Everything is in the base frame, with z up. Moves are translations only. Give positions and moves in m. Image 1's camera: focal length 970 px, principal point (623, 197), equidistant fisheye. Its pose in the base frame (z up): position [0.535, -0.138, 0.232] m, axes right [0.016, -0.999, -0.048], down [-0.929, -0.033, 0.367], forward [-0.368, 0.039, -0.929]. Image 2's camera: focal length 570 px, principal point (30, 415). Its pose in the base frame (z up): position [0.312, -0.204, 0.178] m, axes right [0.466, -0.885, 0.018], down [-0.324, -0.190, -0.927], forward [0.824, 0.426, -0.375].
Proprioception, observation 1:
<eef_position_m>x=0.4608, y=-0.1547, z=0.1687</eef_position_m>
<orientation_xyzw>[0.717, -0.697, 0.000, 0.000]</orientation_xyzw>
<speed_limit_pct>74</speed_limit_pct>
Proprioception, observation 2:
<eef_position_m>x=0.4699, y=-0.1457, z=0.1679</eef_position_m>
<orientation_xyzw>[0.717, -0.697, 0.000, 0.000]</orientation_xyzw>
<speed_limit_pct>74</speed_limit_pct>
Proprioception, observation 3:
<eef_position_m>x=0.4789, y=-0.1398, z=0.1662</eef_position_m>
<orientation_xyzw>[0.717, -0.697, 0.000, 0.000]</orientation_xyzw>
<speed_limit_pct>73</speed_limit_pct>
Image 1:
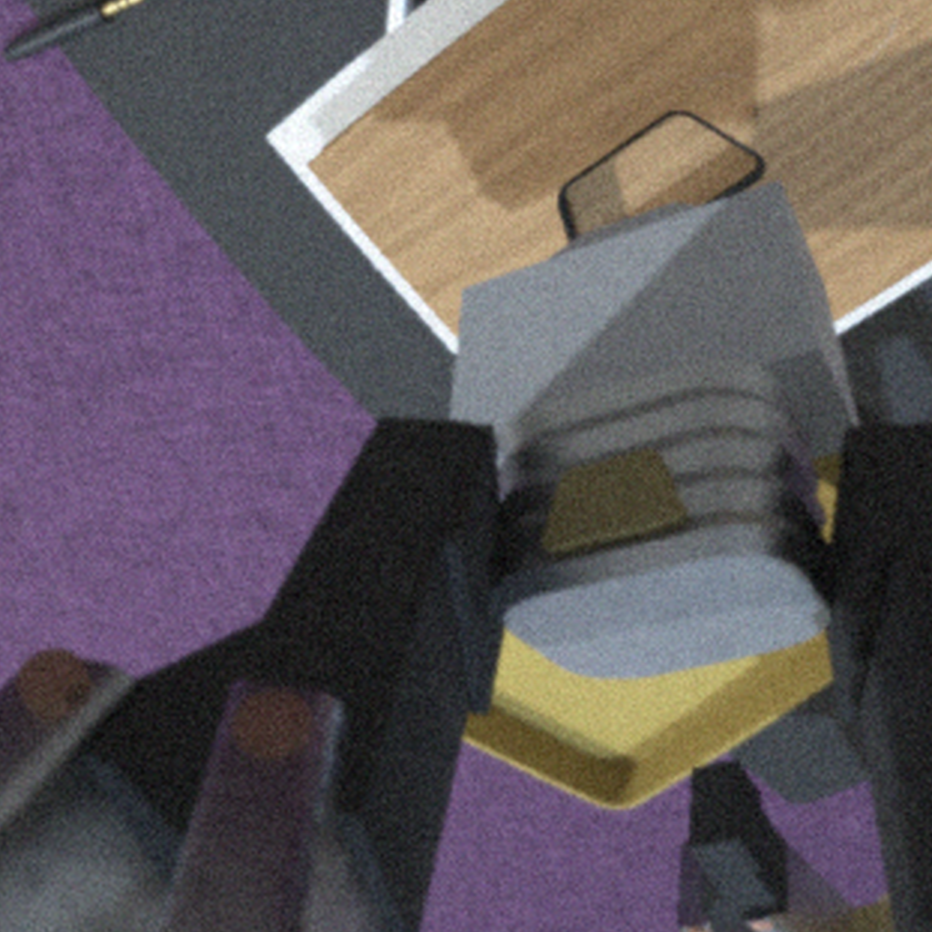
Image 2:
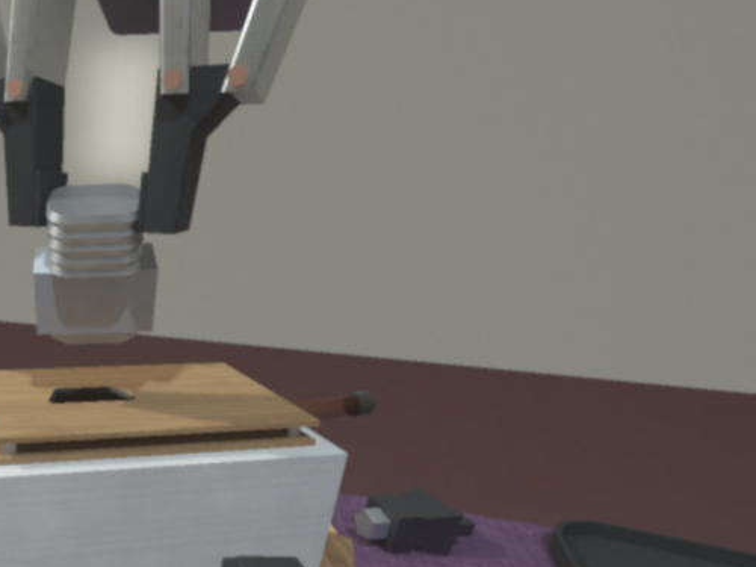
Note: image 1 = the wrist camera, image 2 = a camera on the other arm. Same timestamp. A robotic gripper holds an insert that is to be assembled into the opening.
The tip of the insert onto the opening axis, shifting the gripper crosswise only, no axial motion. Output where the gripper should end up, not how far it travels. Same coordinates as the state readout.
x=0.4773, y=-0.1400, z=0.1662
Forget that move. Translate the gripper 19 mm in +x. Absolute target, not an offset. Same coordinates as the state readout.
x=0.4979, y=-0.1398, z=0.1662
